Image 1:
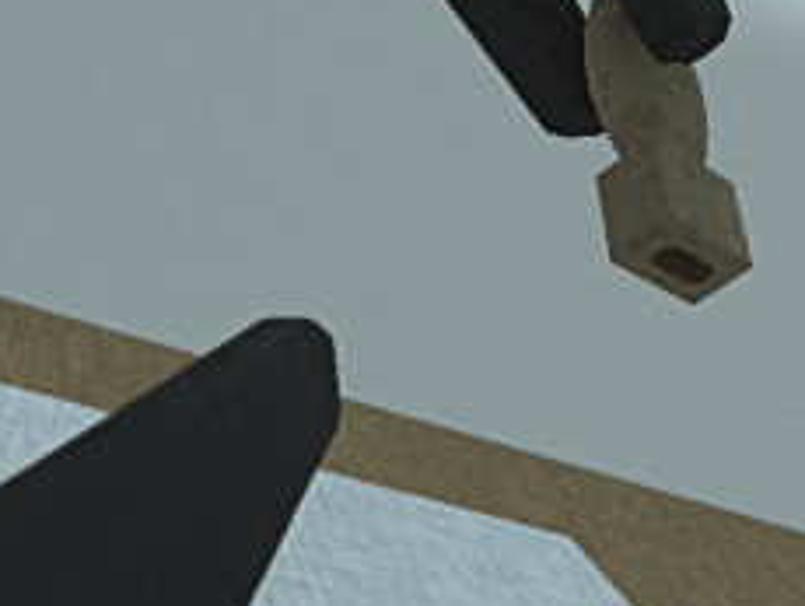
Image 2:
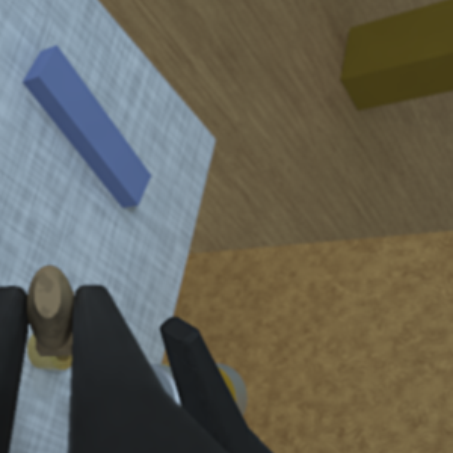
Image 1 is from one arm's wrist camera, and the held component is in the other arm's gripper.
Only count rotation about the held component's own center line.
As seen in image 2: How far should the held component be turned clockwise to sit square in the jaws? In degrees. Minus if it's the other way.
2
